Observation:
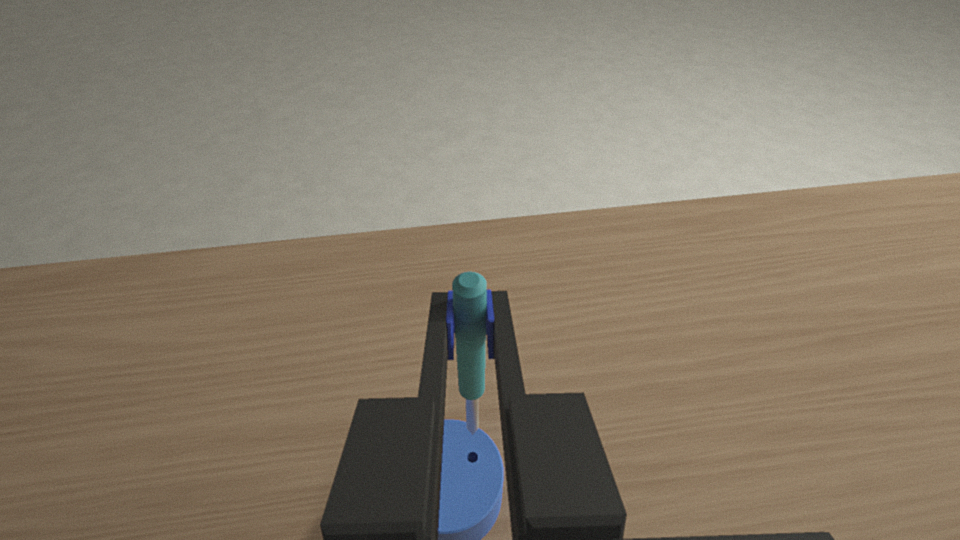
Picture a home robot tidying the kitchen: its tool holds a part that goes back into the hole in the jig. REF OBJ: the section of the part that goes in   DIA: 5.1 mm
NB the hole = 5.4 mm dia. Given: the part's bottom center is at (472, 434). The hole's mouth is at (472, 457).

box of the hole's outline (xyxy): [466, 451, 478, 462]
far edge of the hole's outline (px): (472, 451)
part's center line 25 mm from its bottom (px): (472, 406)
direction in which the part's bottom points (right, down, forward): [0.00, 0.68, 0.74]
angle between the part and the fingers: 66°
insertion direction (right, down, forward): [0.00, 0.70, 0.72]
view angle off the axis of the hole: 23°
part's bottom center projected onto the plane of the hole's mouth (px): (473, 464)
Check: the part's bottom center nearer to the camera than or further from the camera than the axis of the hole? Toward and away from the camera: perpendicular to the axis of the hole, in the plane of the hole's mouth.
nearer
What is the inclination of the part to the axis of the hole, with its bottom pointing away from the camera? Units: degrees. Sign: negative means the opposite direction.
2
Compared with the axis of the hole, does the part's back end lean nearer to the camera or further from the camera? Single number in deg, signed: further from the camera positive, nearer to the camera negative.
-2
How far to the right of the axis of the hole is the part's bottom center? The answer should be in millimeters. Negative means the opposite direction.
0.3
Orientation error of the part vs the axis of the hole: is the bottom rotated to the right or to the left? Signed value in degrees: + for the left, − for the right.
0
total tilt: 2°
